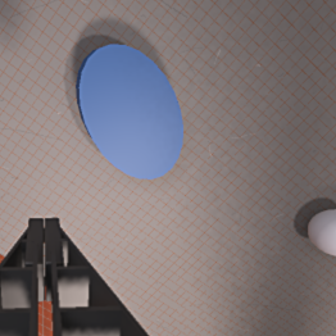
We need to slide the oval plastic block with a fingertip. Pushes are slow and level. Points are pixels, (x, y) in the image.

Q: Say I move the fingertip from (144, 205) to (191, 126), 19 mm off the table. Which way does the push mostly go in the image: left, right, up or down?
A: up

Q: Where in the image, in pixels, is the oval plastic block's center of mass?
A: (128, 114)

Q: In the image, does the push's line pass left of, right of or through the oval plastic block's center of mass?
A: Right of it

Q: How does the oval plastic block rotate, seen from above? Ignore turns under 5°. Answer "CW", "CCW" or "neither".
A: CCW
